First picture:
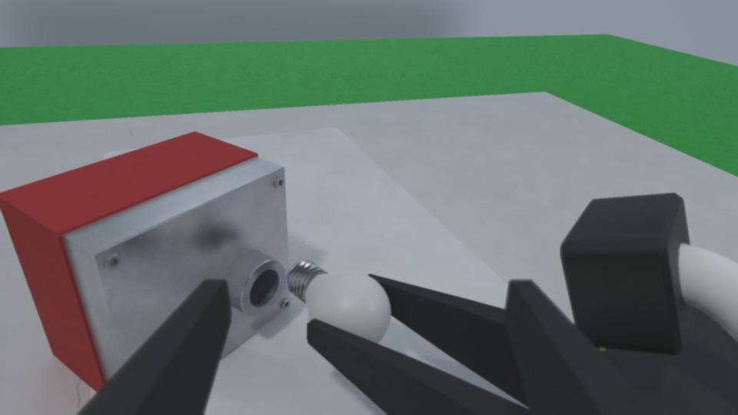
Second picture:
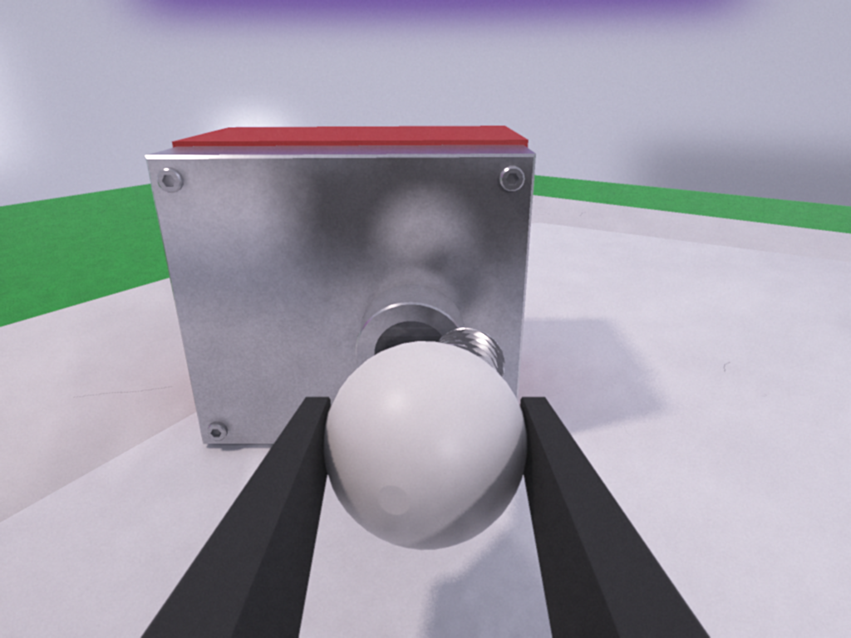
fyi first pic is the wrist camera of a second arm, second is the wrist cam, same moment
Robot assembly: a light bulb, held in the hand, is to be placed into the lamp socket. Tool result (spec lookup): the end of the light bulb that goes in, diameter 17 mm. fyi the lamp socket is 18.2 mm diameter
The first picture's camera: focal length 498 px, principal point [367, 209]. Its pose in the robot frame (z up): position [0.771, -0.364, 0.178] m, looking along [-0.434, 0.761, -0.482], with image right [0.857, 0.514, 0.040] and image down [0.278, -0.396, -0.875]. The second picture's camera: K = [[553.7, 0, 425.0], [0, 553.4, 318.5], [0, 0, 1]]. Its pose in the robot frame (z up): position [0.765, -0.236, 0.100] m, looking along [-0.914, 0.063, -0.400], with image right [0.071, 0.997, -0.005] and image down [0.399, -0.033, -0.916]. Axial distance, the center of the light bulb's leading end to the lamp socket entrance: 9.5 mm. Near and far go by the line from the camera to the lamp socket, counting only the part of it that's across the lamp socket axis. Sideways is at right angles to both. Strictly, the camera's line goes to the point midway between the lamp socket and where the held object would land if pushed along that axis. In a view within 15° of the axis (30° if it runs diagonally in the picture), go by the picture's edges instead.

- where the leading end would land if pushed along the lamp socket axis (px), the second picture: [466, 342]
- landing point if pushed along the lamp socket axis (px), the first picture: [285, 268]
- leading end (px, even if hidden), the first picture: [300, 276]

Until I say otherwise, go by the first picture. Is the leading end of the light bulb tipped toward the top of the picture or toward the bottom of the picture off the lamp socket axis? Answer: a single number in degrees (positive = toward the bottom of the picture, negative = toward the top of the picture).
-7
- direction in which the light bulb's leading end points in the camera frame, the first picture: [-0.64, -0.30, 0.71]
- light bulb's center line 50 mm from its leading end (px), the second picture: [401, 485]
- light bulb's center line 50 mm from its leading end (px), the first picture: [370, 327]
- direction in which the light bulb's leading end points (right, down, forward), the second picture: [0.27, -0.29, 0.92]

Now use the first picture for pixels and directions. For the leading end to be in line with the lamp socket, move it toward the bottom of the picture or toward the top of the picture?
down

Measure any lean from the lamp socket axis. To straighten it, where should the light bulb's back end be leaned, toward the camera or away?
It should be leaned away from the camera.

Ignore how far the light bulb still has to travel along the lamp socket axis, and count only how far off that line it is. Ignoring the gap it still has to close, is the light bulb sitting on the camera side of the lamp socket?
No

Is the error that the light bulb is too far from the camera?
Yes
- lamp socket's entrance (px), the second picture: [411, 354]
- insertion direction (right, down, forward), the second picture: [0.00, -0.40, 0.92]
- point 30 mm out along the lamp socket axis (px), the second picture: [407, 425]
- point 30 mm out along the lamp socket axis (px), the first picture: [315, 315]
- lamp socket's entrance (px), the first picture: [264, 288]
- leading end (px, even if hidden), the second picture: [469, 361]

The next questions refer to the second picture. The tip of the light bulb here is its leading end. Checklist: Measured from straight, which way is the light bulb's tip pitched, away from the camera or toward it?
The tip is pitched 7° away from the camera.

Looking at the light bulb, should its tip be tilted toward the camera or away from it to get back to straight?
toward

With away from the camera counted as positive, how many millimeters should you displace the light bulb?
2.6 mm

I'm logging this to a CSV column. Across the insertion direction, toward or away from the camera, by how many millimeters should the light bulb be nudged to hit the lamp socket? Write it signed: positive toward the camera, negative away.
-2.6
